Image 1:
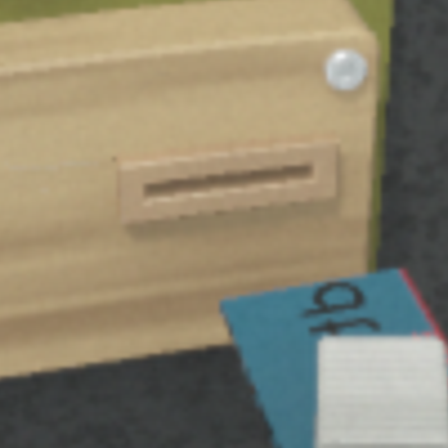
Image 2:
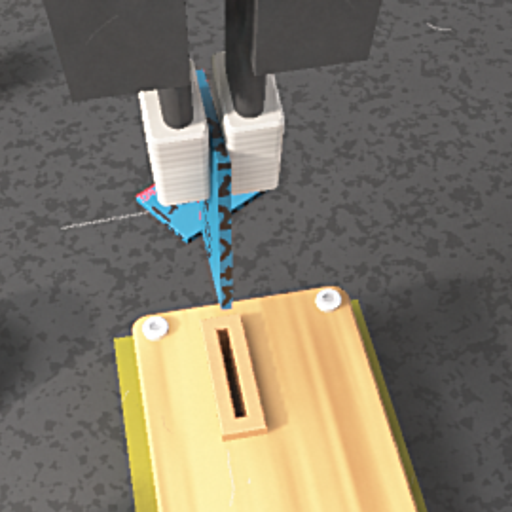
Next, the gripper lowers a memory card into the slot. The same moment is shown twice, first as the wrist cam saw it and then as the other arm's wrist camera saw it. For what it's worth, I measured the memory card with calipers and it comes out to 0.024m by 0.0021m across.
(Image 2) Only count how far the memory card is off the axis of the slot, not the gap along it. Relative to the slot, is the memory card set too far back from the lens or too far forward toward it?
Too far back from the lens, 4.4 mm.
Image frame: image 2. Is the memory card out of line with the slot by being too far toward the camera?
No
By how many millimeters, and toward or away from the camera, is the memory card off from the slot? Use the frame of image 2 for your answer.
4.4 mm away from the camera.
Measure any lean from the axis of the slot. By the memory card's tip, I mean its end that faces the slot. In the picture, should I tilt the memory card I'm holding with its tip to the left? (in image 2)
No
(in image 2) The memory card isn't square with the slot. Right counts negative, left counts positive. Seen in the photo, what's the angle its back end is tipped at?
-3°
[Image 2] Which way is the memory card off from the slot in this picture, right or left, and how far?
Left, 1.3 mm
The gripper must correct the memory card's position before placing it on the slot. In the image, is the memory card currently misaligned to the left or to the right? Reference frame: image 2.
To the left
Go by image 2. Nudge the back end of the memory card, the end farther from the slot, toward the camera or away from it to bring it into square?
Toward the camera
